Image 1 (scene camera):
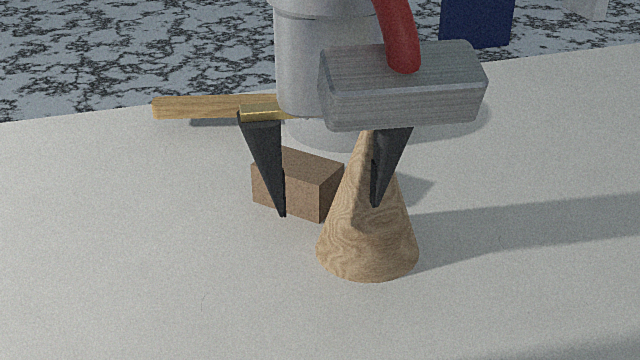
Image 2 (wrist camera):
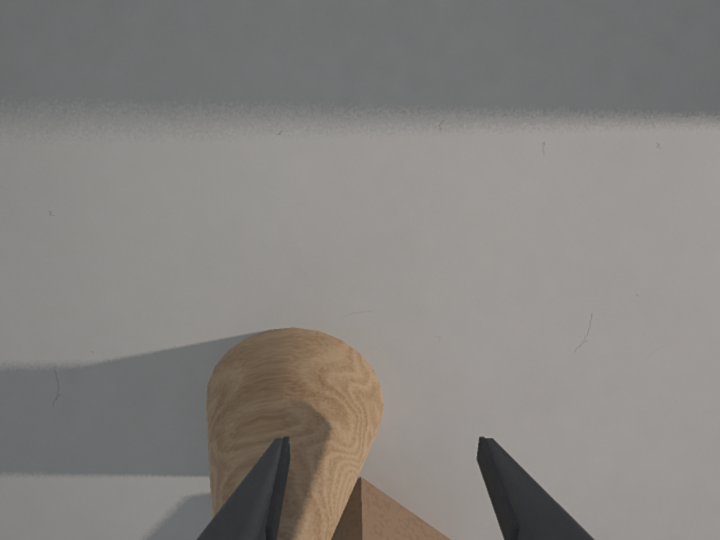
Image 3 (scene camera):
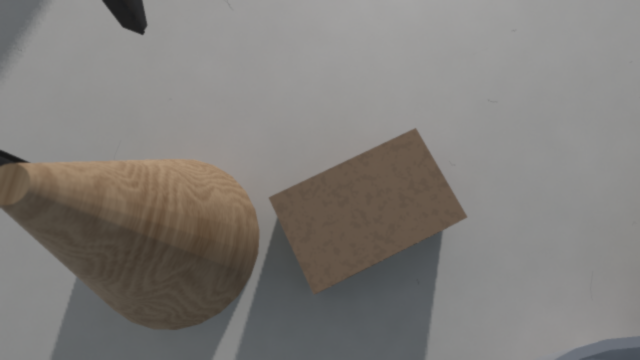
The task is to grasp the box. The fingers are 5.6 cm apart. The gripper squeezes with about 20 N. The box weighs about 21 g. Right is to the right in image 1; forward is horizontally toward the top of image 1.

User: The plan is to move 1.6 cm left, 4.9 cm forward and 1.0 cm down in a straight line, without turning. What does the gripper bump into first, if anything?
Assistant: The cone
